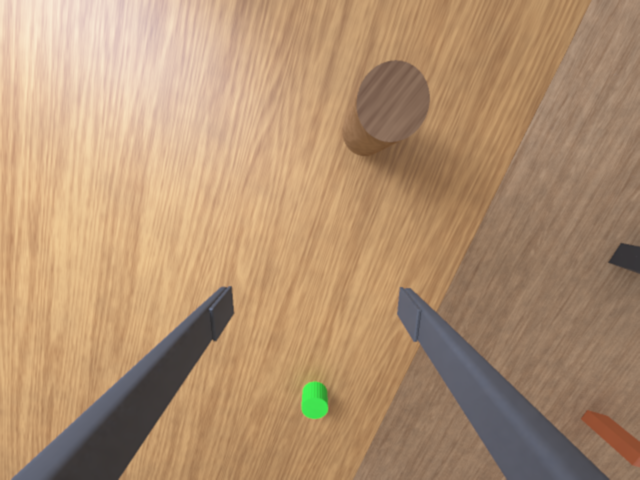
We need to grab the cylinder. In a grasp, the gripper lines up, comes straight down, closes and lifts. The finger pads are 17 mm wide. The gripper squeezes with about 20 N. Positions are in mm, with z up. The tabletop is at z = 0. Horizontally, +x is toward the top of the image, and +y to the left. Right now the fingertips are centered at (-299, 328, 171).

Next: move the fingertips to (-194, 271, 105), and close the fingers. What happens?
The fingers miss it, and close on air.

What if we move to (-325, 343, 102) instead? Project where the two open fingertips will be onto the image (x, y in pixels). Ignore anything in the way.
(246, 289) and (352, 289)

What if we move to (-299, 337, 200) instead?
(188, 332) and (398, 332)

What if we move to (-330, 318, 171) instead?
(255, 348) and (411, 348)

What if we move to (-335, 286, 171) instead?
(310, 355) and (463, 355)

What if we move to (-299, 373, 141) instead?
(182, 279) and (318, 280)

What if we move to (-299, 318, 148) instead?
(260, 282) and (401, 283)

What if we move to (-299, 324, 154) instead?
(248, 286) and (394, 287)

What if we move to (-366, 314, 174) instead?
(263, 402) and (413, 402)
